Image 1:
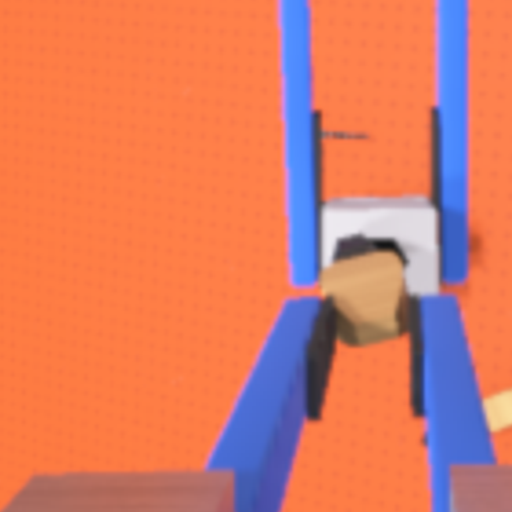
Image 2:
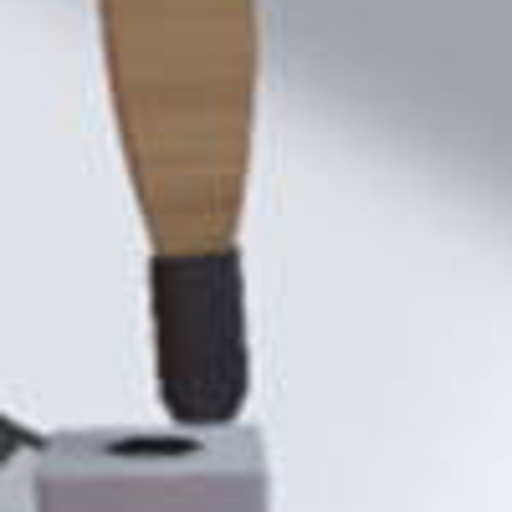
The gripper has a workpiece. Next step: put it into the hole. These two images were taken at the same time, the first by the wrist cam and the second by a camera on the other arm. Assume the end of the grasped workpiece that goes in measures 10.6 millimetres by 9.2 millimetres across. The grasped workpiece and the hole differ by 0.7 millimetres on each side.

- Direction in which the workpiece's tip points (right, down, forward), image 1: [-0.09, -0.14, 0.99]
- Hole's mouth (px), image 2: (153, 446)
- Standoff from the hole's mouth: 3.3 mm
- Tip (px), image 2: (206, 420)
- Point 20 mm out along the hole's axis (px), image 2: (147, 264)

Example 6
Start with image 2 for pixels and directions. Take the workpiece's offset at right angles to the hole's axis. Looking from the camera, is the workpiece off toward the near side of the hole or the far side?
Near side

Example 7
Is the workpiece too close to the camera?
Yes.
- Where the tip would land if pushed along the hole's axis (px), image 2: (207, 450)
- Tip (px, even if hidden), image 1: (353, 253)

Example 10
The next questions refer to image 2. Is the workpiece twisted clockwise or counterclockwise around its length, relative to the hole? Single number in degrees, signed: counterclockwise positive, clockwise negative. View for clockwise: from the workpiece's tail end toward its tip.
12
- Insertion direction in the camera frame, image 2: [0.03, 0.97, 0.24]
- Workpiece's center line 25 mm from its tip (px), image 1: (360, 275)
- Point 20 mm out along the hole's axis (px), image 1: (384, 279)
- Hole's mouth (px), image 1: (381, 262)
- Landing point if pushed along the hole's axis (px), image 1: (353, 251)
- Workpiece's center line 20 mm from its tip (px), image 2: (192, 234)

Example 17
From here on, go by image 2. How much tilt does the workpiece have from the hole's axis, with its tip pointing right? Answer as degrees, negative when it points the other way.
3

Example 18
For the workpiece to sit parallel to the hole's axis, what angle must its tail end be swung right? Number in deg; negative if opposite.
3

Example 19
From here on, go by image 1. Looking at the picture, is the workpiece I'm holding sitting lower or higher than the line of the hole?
higher

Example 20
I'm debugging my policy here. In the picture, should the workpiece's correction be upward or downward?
Downward
